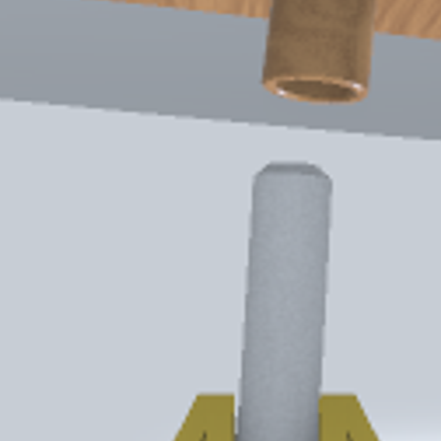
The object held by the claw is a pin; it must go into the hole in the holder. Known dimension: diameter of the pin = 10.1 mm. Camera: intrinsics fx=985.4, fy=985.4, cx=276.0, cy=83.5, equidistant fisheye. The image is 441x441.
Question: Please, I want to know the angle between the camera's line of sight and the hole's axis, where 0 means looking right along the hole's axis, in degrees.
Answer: 76°

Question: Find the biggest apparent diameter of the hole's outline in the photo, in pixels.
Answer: 81 px

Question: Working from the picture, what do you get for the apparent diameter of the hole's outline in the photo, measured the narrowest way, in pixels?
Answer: 19 px

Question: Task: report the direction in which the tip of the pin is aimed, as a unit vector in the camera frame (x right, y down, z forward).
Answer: [0.06, -0.97, 0.24]

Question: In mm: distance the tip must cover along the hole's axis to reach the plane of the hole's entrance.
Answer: 12 mm

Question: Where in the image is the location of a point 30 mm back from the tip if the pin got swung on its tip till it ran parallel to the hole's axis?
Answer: (266, 401)

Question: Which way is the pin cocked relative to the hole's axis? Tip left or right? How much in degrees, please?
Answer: Left, 3°

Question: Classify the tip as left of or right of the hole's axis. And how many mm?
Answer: Left, 2 mm

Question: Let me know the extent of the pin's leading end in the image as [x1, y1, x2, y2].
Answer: [267, 162, 319, 170]

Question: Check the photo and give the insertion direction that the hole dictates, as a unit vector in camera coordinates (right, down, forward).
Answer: [0.11, -0.96, 0.24]

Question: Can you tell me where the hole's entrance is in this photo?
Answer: (314, 91)

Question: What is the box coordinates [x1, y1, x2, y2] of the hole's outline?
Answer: [274, 80, 354, 101]

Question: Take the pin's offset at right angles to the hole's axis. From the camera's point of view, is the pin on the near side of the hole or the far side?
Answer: The near side.

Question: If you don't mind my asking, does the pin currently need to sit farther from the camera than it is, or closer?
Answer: farther

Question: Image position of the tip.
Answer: (293, 166)

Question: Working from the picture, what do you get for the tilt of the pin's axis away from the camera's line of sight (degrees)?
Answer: 81°

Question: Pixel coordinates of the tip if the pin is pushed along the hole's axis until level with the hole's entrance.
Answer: (303, 77)

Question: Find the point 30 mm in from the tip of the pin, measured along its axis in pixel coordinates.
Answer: (279, 402)
